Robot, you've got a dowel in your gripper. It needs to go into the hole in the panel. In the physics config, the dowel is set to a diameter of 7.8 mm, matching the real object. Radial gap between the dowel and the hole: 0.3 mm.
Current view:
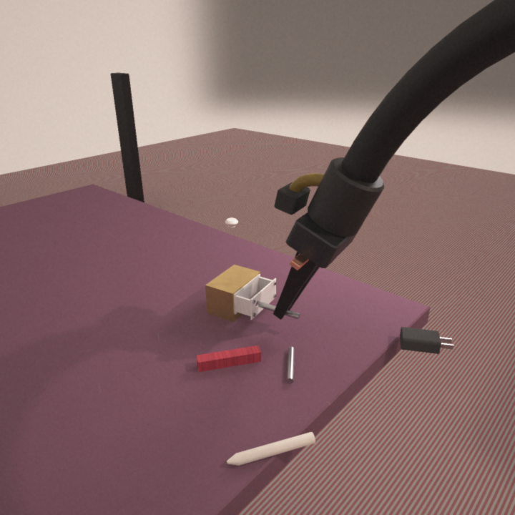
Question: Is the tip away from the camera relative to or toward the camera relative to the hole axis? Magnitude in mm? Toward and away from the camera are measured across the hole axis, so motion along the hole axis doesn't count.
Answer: Can't tell exactly from this view: somewhere between 8.0 mm toward and 6.0 mm away. A closer look or another angle would help.
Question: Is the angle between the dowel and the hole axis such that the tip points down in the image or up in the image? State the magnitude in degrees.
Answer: 0.0°
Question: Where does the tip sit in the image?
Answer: [258, 303]
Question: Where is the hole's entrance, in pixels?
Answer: [257, 303]
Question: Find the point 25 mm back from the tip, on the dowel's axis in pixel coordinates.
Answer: [274, 308]
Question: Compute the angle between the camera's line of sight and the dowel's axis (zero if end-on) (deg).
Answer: 64.1
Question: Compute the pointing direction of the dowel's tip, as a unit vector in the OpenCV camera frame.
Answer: [-0.86, -0.22, 0.46]
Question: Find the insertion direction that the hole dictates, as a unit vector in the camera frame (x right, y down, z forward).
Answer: [-0.86, -0.22, 0.46]
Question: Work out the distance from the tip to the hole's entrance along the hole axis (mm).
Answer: 1.3
